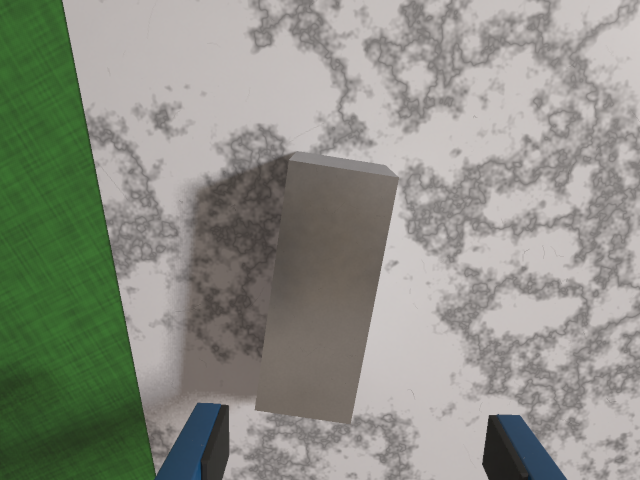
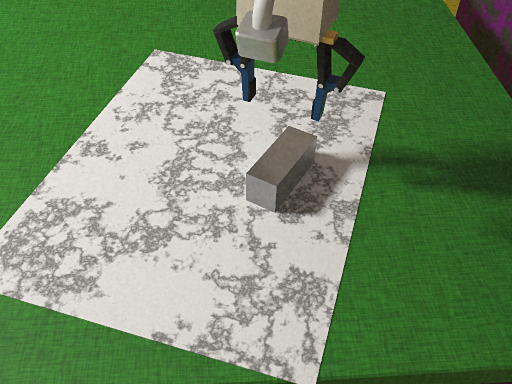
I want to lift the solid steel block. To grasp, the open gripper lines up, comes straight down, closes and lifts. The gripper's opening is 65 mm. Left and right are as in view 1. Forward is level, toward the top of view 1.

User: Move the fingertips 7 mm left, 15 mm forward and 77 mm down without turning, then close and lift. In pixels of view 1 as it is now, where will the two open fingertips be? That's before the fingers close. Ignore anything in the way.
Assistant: (247, 276) and (409, 282)

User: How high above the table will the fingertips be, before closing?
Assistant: 7 mm

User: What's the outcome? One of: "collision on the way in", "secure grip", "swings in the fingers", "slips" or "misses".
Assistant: secure grip

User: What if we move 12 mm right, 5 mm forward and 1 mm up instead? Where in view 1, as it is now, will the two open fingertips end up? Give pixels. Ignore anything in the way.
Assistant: (276, 416) and (536, 426)

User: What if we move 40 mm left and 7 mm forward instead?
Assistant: (69, 403) and (326, 413)

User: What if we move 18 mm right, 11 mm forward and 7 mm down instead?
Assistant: (302, 377) and (551, 386)

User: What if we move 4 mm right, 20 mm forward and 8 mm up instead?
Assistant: (237, 373) and (521, 384)

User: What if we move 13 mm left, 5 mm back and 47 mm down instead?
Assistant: (220, 357) and (404, 364)

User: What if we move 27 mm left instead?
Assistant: (126, 428) and (380, 438)
